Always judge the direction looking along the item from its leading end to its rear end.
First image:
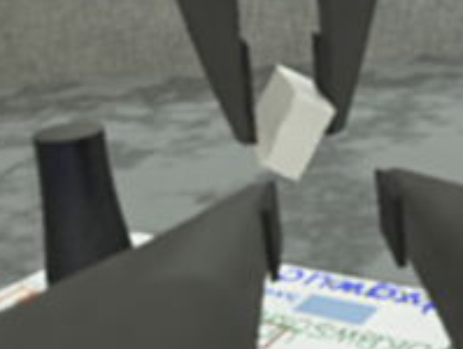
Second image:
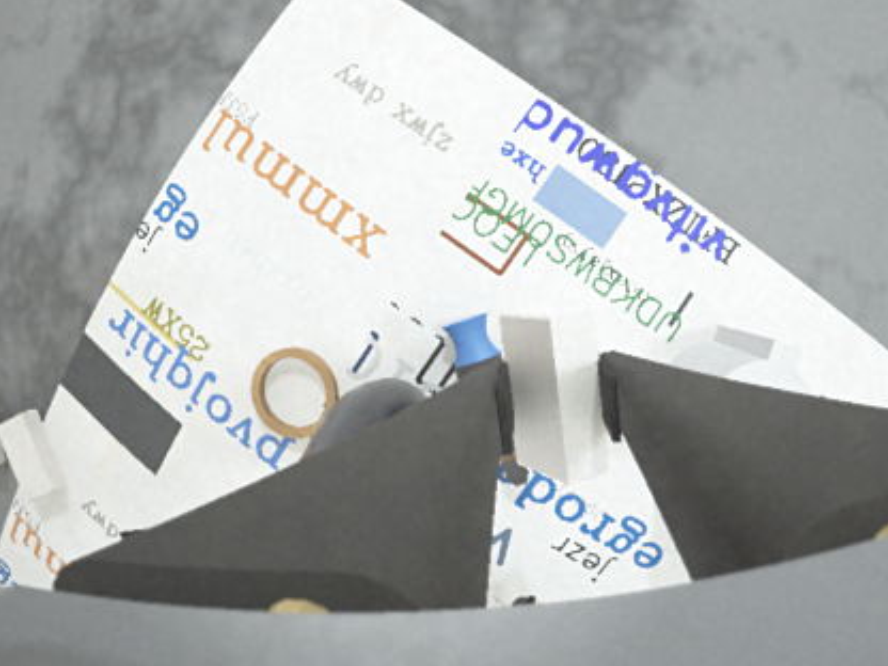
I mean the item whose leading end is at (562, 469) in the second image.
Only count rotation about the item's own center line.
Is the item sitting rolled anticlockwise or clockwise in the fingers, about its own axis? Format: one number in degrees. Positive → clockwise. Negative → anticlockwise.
32
